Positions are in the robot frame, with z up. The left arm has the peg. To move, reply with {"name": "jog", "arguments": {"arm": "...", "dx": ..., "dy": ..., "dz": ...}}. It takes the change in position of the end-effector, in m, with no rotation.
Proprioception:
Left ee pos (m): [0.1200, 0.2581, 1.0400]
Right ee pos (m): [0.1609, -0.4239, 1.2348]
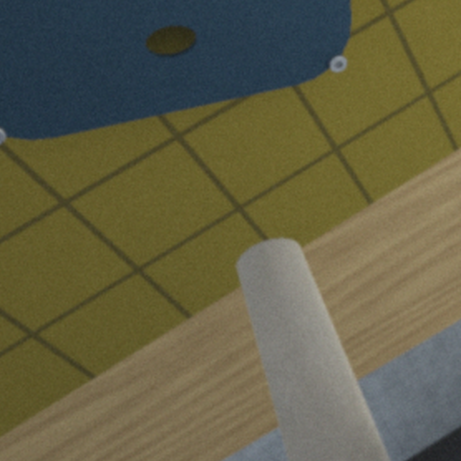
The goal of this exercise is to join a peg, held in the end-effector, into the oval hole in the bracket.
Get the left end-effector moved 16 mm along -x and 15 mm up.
{"name": "jog", "arguments": {"arm": "left", "dx": -0.0160, "dy": 0.0000, "dz": 0.0150}}
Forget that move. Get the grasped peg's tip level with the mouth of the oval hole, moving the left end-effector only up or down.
{"name": "jog", "arguments": {"arm": "left", "dx": 0.0000, "dy": 0.0000, "dz": -0.0860}}
